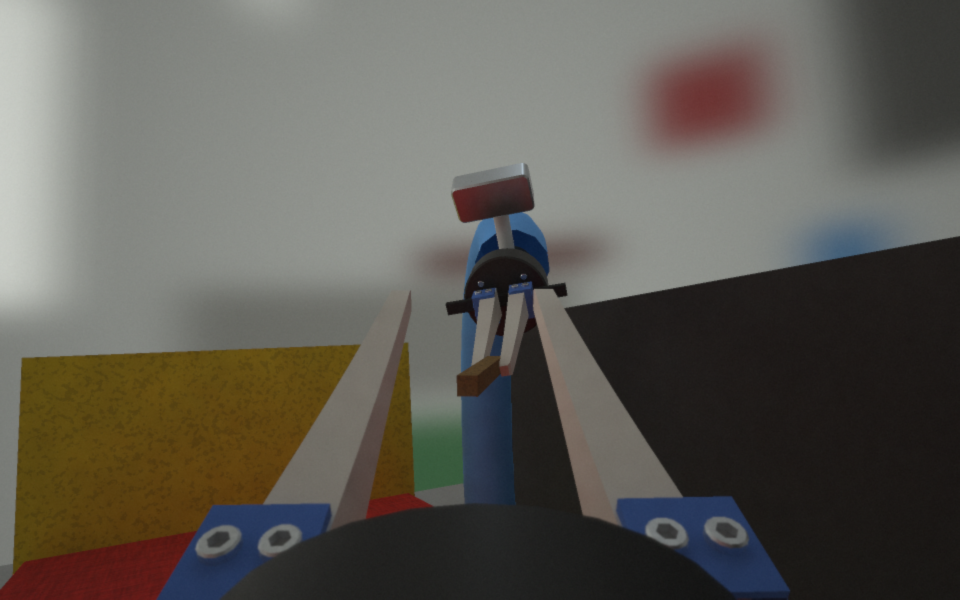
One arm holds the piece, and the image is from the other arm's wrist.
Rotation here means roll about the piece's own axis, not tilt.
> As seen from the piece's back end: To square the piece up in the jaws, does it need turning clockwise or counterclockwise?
Clockwise

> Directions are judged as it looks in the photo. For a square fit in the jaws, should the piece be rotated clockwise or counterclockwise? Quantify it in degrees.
8° counterclockwise

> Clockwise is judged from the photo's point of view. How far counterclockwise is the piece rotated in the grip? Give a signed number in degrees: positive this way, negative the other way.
-8
